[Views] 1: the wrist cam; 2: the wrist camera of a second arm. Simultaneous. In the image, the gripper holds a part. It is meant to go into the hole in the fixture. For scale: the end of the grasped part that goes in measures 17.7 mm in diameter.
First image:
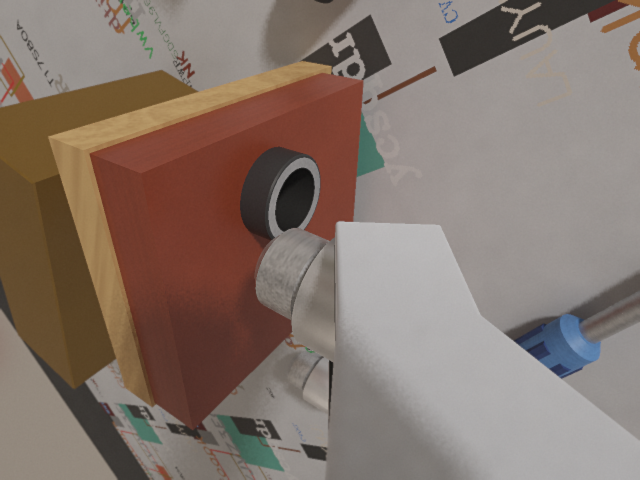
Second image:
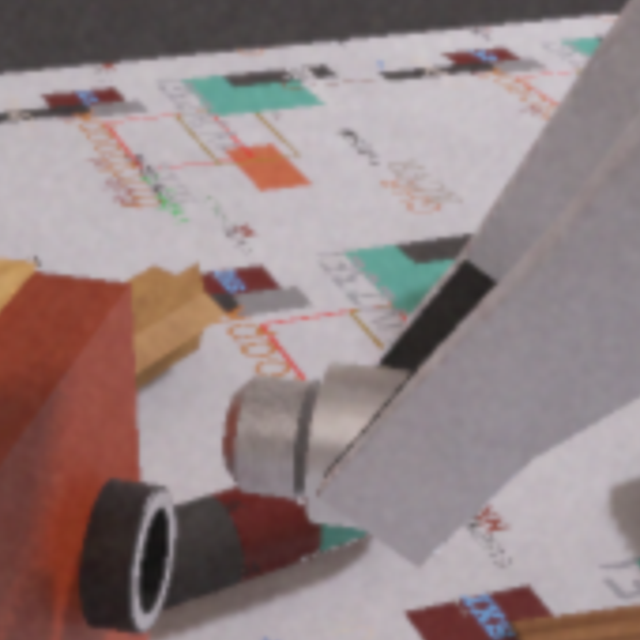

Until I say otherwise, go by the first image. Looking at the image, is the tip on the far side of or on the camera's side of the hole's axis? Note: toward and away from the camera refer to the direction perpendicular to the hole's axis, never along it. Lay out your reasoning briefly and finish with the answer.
The first image: tip at (274, 262), hole at (295, 200)
The second image: tip at (234, 431), hole at (154, 560)
Let g be the gap along the axis, d the offset away from the first image's camera, and s the offset downward in the first image
s ≈ 15.6 mm
In the first image it looks -0.1 mm out along the axis: 0.86 g + 0.52 d - 0.04 s = -0.1
In the second image it looks -21.2 mm across the axis (down is positive): 1.0 d - 0.01 s = -21.2
Solving: g = 13.3 mm, d = -21.0 mm
Final answer: Camera's side
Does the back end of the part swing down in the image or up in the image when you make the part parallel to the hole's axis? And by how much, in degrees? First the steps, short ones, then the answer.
Tip at (274, 262)
10 mm back along its center line: (312, 281)
If it were straight, that would be at (313, 279)
The difference has a component of 1.7 px down in the image
At about 4.94 px/mm, that's 1.7 / 4.94 = 0.3 mm
Its back end leans asin(0.3 / 10) = 2° that way, so its tip points up in the image
Final answer: 2° up
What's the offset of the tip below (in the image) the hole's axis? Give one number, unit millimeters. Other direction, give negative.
15.6
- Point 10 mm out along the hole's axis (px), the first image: (327, 211)
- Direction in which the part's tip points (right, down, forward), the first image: [-0.82, -0.35, 0.46]
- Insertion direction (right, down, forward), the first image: [-0.83, -0.32, 0.45]
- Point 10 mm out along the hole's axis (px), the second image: (213, 569)
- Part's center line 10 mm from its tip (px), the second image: (298, 439)
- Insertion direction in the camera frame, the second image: [-0.97, -0.16, 0.17]
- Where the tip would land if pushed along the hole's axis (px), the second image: (149, 419)
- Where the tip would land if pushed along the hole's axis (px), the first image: (227, 242)
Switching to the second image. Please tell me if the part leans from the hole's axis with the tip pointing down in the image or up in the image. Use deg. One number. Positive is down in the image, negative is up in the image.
0
